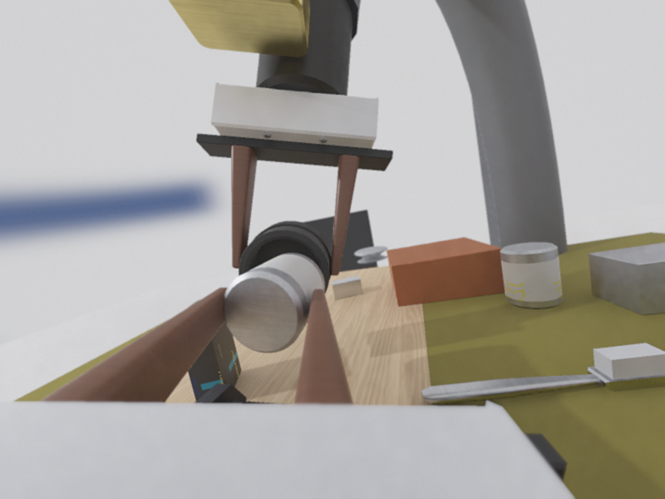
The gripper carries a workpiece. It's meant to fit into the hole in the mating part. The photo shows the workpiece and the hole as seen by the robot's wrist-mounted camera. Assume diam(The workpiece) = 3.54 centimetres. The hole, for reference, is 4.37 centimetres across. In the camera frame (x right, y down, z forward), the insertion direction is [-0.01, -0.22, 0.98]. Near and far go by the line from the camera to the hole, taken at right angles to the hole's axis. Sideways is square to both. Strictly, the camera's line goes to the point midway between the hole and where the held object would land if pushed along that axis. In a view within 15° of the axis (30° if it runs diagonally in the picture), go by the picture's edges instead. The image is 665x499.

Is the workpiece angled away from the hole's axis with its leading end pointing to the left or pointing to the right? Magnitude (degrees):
11° right
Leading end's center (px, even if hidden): (294, 283)
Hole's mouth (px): (284, 275)
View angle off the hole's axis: 20°
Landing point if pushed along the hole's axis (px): (297, 276)
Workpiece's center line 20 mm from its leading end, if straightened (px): (289, 297)
